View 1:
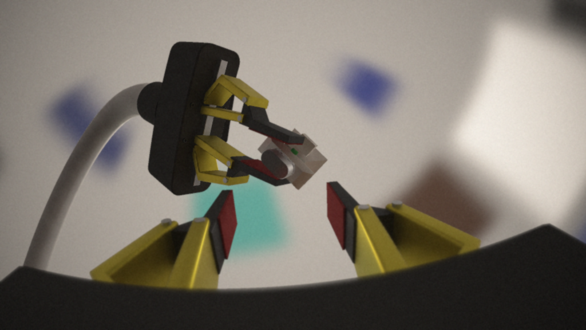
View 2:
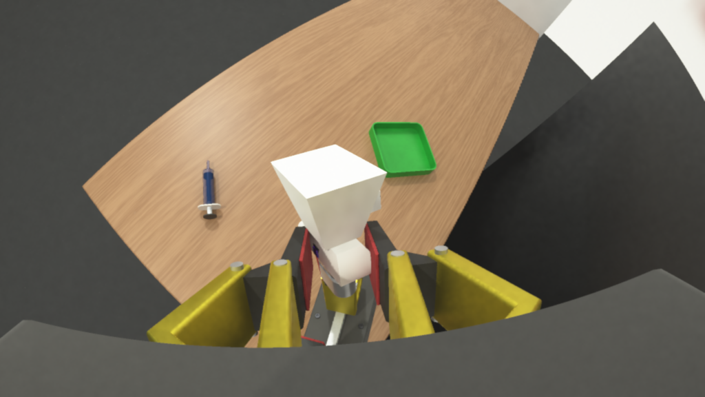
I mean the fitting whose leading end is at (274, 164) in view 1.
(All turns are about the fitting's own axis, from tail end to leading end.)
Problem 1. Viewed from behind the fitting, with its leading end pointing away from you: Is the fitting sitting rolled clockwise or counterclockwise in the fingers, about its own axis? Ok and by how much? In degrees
25 degrees counterclockwise

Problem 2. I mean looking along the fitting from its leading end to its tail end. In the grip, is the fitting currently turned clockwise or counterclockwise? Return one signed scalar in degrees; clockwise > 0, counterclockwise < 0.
+25

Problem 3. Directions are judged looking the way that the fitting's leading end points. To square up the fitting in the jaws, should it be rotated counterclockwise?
no

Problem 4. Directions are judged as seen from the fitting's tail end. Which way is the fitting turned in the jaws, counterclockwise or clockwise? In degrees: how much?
25 degrees counterclockwise
